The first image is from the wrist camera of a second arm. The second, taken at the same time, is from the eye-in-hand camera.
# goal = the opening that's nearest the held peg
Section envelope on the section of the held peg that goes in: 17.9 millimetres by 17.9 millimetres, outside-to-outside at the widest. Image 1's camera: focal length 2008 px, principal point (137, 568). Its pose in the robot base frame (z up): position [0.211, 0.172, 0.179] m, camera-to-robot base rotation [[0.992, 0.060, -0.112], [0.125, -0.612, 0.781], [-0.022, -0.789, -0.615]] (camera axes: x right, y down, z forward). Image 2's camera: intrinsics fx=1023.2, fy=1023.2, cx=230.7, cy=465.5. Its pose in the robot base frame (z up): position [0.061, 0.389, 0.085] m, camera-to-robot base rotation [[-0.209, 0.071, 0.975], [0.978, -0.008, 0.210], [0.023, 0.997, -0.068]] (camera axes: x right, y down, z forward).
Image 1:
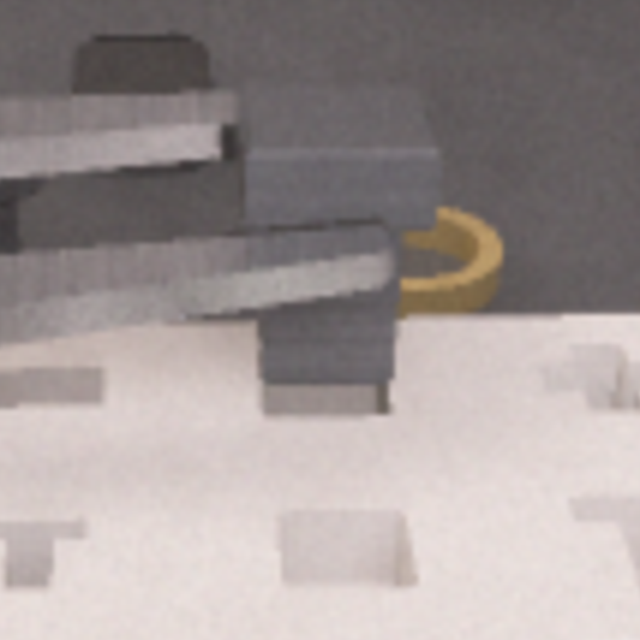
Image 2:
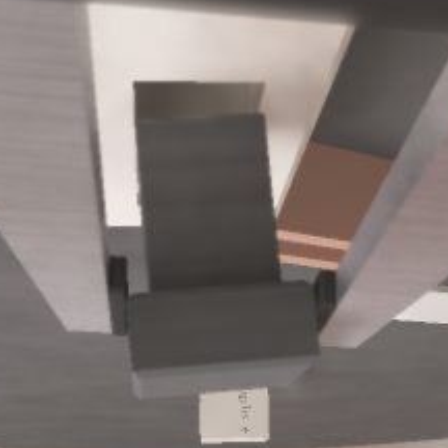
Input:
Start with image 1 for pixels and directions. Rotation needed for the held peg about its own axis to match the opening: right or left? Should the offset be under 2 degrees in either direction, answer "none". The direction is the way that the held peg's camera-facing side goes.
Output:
none

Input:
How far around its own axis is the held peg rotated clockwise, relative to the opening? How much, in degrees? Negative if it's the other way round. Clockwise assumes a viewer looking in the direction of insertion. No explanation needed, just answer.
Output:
0

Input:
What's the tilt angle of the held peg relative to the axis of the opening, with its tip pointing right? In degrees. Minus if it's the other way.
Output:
-1

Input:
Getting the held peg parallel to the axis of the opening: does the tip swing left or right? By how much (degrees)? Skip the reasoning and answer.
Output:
right, 1 degree

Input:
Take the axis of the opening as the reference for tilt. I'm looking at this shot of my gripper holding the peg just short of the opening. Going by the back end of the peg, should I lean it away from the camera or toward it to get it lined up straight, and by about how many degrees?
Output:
Toward the camera, 5°

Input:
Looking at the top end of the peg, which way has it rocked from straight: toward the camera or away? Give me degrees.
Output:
Away from the camera, 5°

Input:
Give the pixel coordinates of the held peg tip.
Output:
(323, 356)

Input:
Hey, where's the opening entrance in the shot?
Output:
(322, 382)

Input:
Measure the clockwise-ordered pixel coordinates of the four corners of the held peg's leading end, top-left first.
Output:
(260, 329), (376, 329), (388, 384), (266, 384)

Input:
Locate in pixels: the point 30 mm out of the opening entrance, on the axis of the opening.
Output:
(330, 194)

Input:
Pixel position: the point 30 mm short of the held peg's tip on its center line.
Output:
(334, 157)

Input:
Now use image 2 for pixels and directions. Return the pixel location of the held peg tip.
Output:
(196, 138)

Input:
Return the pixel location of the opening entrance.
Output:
(196, 109)

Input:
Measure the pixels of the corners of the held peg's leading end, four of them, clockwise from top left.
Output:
(138, 119), (260, 112), (248, 155), (138, 162)

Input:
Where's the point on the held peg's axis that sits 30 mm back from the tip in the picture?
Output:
(216, 342)

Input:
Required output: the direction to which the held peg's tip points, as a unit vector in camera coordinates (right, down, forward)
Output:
[-0.10, -0.99, 0.04]

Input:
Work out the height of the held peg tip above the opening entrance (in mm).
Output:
4 mm

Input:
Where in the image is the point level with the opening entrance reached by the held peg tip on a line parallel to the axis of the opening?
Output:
(195, 108)

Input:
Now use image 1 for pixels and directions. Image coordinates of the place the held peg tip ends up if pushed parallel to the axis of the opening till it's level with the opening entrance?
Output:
(321, 382)
